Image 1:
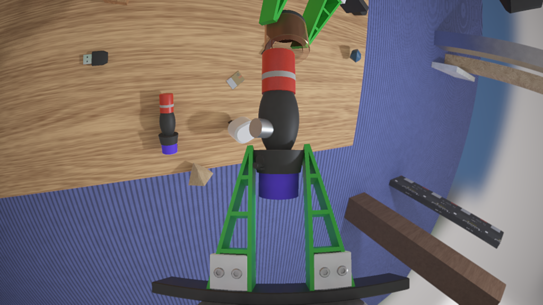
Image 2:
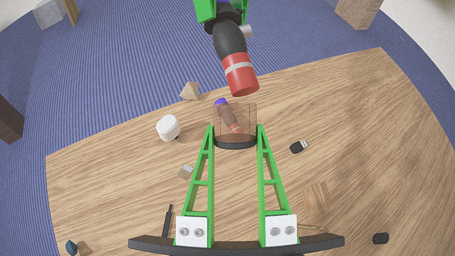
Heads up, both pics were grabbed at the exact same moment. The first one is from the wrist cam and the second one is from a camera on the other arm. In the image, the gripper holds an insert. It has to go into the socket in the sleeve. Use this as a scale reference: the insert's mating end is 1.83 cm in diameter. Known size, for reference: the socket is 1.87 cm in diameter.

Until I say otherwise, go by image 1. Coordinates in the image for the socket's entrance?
(287, 51)
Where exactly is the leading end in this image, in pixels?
(278, 54)
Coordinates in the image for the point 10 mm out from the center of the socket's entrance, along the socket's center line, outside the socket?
(288, 63)
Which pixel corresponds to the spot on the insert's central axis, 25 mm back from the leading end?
(278, 96)
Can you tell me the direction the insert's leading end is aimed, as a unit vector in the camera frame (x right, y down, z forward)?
[0.00, -1.00, -0.01]
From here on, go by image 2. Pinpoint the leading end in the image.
(246, 91)
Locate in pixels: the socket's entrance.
(234, 103)
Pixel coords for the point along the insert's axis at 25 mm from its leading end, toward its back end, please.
(234, 57)
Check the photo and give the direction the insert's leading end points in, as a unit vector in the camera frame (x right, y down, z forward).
[0.27, 0.95, -0.12]
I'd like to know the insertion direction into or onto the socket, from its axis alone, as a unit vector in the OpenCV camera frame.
[0.03, 0.99, 0.16]
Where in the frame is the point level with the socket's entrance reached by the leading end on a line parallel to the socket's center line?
(246, 103)
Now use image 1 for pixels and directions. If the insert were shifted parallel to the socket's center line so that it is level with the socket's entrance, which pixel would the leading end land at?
(278, 45)
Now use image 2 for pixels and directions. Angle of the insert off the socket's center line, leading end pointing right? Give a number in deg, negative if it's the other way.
15.4
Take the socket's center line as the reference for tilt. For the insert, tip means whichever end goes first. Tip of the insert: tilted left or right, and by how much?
Right by 15.4°
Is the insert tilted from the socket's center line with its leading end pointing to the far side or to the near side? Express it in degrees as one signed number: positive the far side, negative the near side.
-15.4
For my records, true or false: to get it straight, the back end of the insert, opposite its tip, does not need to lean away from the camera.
True
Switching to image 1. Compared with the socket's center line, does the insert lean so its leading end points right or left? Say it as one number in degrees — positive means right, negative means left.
2.2
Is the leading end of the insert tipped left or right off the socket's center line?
Right
